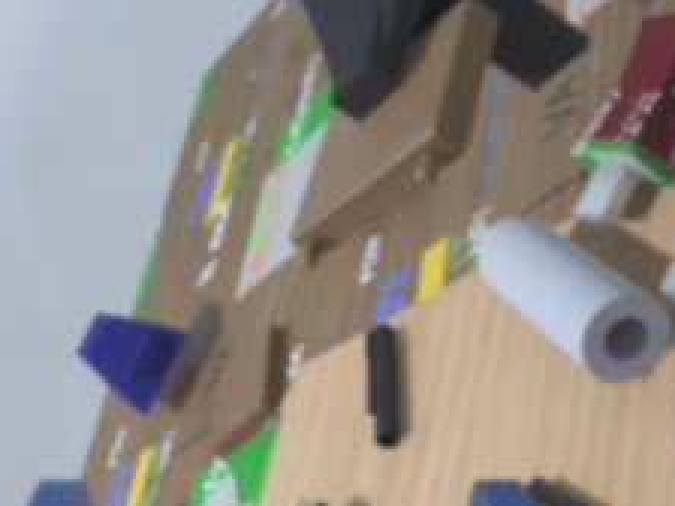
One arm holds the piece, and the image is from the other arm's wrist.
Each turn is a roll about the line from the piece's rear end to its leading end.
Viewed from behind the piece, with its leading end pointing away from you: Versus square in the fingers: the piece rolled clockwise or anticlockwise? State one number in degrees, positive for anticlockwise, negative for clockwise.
2.1

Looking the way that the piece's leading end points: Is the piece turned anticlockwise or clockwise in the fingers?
Anticlockwise

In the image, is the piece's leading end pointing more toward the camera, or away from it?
Toward
